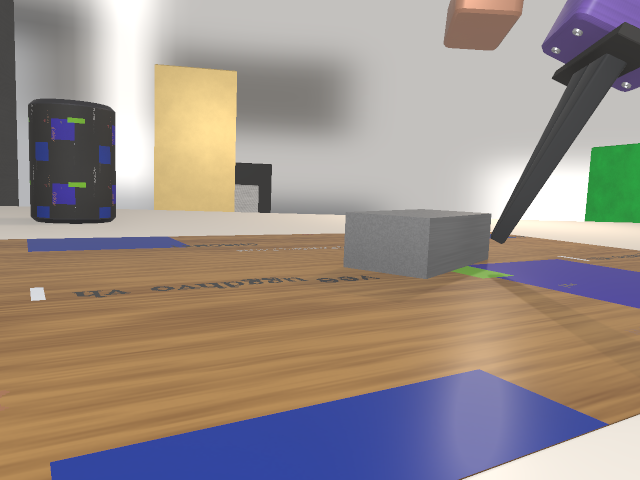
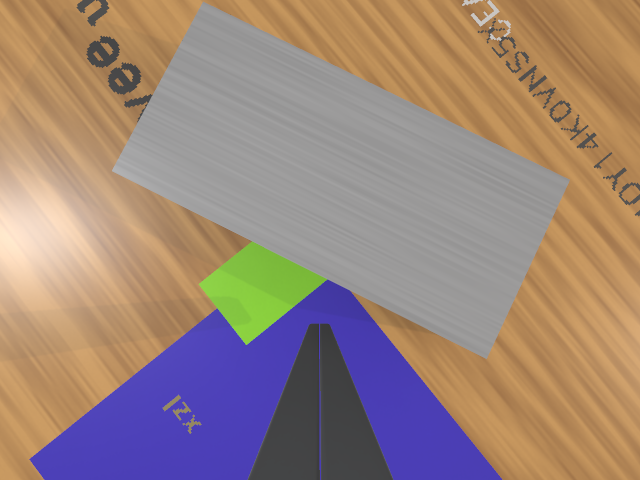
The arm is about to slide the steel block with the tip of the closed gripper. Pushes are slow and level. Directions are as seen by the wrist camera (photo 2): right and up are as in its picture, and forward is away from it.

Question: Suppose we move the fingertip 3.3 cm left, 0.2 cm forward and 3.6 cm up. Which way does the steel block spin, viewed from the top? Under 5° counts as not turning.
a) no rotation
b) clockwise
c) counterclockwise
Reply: b

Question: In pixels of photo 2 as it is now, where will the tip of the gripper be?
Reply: (200, 202)
